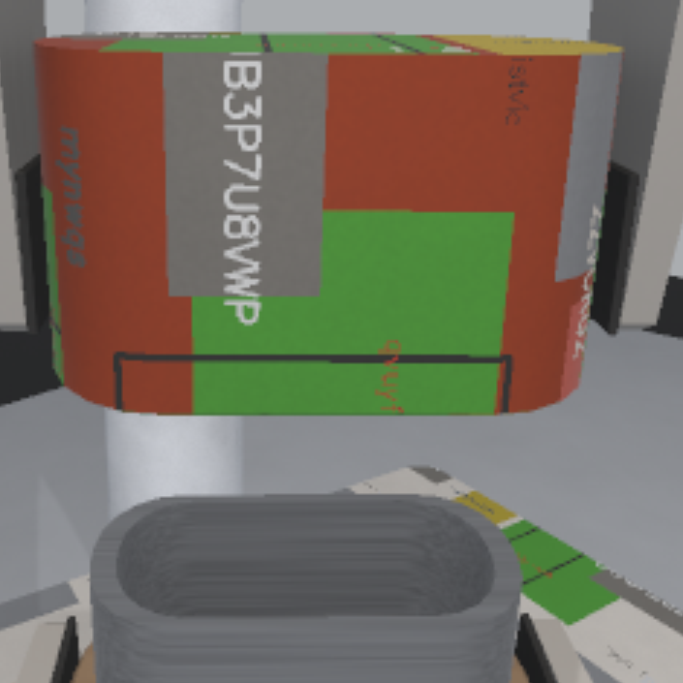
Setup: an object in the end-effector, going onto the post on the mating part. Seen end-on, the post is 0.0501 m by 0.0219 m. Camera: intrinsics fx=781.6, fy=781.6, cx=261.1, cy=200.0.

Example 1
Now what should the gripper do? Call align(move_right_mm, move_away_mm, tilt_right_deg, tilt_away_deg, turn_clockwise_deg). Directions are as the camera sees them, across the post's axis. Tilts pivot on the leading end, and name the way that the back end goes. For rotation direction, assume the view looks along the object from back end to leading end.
align(-0.6, 0.2, 0, 0, 0)

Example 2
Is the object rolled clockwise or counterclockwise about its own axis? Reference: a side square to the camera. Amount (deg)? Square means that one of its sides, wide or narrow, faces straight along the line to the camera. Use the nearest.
6 degrees counterclockwise
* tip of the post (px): [304, 553]
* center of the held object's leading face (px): [315, 350]
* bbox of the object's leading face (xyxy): [54, 301, 579, 417]
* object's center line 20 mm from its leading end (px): [321, 171]
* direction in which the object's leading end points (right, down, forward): [-0.01, 0.96, 0.27]
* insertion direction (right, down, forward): [-0.01, 0.96, 0.27]
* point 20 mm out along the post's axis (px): [308, 402]
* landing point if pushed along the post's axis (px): [309, 554]
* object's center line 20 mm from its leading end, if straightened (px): [320, 171]
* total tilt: 0 degrees
